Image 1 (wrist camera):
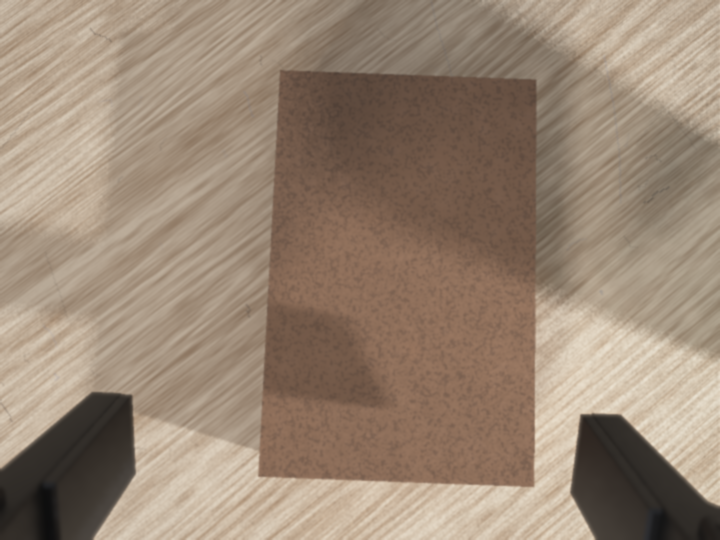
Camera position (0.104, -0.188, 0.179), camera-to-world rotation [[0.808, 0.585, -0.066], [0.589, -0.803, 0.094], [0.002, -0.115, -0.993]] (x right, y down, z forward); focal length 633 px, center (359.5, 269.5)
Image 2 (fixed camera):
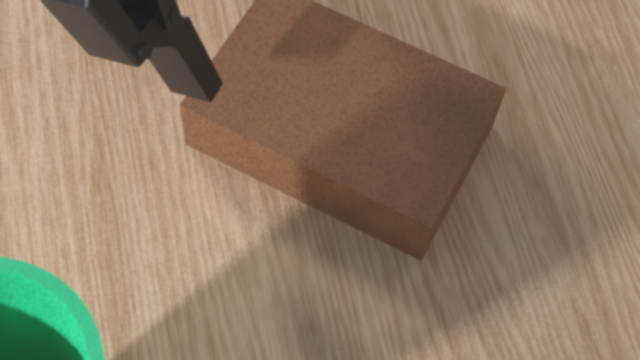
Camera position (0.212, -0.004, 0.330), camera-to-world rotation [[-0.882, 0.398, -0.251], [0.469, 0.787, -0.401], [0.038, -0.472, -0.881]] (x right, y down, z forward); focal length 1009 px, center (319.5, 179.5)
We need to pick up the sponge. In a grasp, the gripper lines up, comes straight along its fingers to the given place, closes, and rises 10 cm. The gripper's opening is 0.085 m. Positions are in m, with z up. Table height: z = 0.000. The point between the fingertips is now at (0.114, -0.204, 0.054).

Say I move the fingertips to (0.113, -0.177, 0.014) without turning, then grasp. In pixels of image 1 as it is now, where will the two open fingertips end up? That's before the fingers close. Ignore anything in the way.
(249, 324) and (576, 338)

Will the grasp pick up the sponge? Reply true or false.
true

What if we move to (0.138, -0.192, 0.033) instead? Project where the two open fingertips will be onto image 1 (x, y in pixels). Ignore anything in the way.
(283, 438) and (660, 455)

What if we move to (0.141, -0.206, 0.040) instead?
(251, 506) and (652, 523)

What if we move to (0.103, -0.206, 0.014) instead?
(151, 389) and (482, 403)
